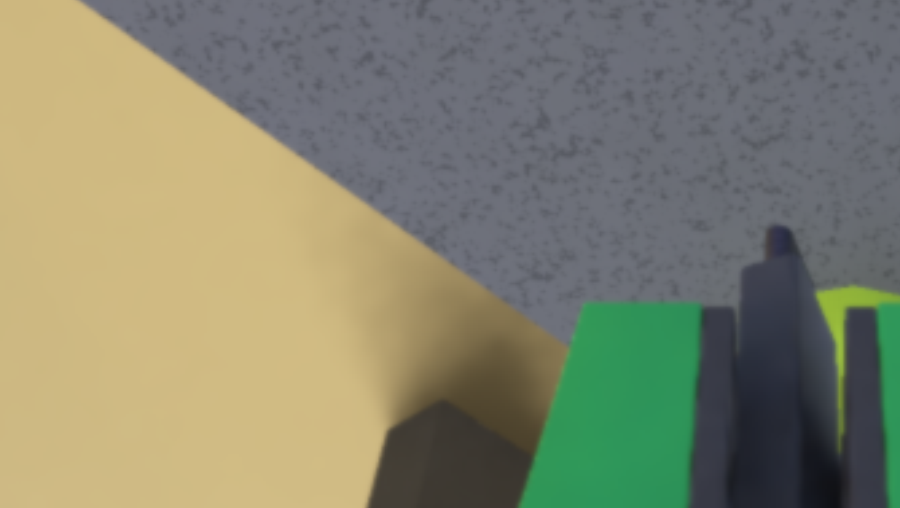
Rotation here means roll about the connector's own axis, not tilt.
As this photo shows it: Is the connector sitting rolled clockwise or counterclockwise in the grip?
counterclockwise
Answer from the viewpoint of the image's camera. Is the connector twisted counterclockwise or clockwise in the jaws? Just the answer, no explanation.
counterclockwise
